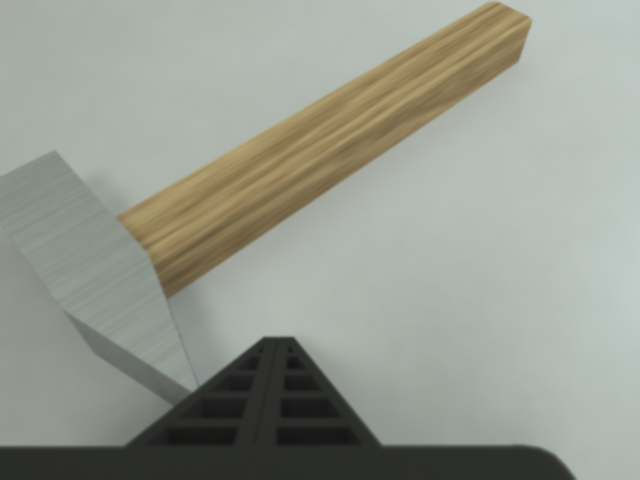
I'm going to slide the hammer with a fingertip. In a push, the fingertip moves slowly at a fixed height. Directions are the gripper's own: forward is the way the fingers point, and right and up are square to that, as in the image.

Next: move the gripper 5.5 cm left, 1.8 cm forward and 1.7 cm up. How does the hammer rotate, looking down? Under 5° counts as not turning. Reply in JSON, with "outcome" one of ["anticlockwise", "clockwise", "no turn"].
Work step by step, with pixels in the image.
The push goes from (278, 347) to (102, 274).
In the image, it goes mostly left.
The center of mass is at (129, 250). Projected to the push's height, it's at (135, 263).
The push's line passes below the center of mass.
Pushing left, below the center of mass, turns it clockwise.
Answer: {"outcome": "clockwise"}
